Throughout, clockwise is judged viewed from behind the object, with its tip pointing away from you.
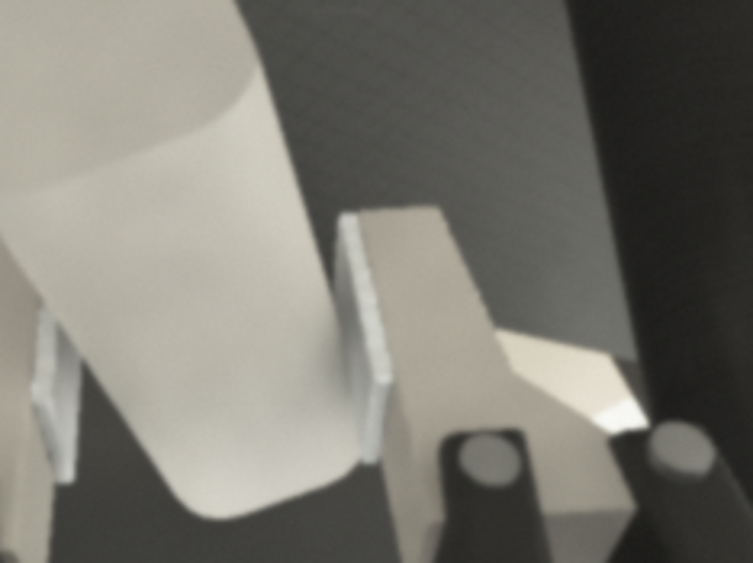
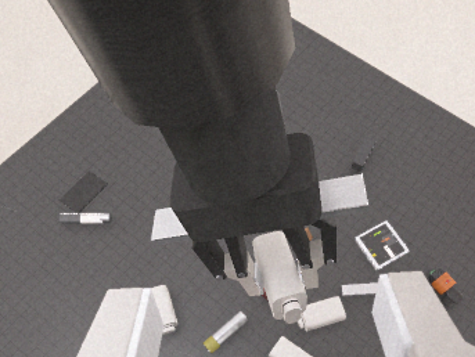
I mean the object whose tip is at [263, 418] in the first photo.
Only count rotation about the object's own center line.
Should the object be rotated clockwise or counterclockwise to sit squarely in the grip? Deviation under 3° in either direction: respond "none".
clockwise
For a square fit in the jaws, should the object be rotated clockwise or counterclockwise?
clockwise
